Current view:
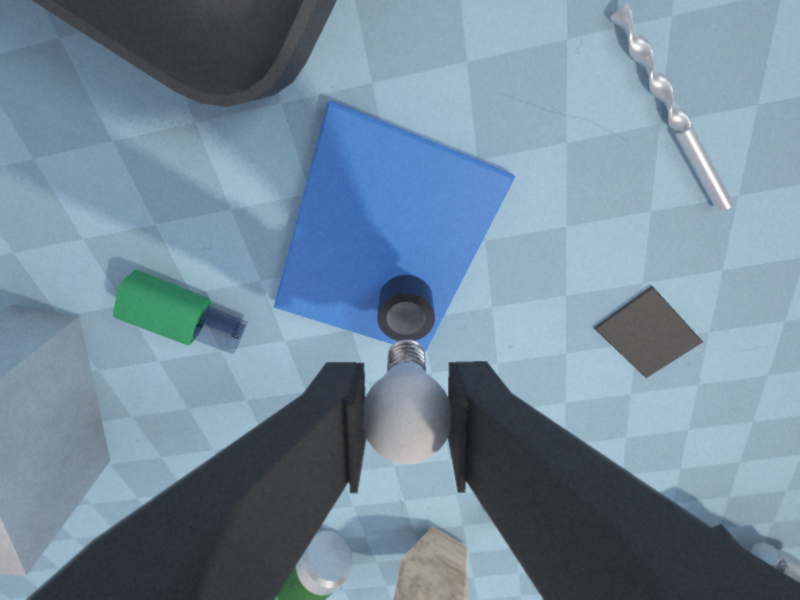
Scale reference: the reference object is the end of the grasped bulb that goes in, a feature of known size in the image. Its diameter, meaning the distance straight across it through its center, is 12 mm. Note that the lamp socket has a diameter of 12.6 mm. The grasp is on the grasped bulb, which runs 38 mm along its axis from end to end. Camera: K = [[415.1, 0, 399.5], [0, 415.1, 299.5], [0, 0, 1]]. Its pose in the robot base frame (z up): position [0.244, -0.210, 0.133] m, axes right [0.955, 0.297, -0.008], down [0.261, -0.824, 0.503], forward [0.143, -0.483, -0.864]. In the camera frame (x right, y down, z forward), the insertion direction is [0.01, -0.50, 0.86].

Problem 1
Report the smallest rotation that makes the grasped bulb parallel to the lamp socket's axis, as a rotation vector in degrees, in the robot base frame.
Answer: [0, 0, 0]

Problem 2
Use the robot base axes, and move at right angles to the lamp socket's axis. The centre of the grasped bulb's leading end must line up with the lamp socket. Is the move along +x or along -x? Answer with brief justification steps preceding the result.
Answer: Move right ≈ 0.0 mm, along [0.95, 0.31, 0.00]
Move to the far side ≈ -7.0 mm, along [0.31, -0.95, 0.00]
x: 0.0 × 0.95 + -7.0 × 0.31 = -2.2 mm
Answer: -x

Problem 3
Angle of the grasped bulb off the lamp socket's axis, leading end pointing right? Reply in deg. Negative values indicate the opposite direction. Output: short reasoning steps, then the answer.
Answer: Leading end at (406, 353)
30 mm back along its center line: (406, 426)
If it were straight, that would be at (406, 426)
The difference has a component of 0.0 px left
At about 3.95 px/mm, that's 0.0 / 3.95 = 0.0 mm
Its tail end leans asin(0.0 / 30) = 0° that way
Answer: 0

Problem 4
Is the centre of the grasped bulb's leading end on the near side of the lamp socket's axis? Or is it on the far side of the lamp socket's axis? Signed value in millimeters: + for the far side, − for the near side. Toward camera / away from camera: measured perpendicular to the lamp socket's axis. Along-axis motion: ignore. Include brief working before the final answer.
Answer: Leading end at (406, 353), lamp socket at (406, 318)
Gap along the axis ≈ 9.5 mm
Pushed straight in, it lands at (406, 336)
Its miss has a component of 17.6 px to the far side
Scale that way ≈ 2.51 px/mm
Offset = 17.6 / 2.51 = 7.0 mm
Answer: +7.0

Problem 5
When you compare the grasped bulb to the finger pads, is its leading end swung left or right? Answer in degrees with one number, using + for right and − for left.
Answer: 0

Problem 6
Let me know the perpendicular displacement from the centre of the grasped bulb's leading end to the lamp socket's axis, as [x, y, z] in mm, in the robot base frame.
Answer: [-2.2, 6.7, 0.0]
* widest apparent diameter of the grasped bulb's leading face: 36 px
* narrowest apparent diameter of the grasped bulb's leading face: 29 px
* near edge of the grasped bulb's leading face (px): (406, 338)
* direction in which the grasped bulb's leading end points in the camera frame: [0.01, -0.50, 0.86]
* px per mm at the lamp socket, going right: 3.1
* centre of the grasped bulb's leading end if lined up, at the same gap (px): (406, 335)
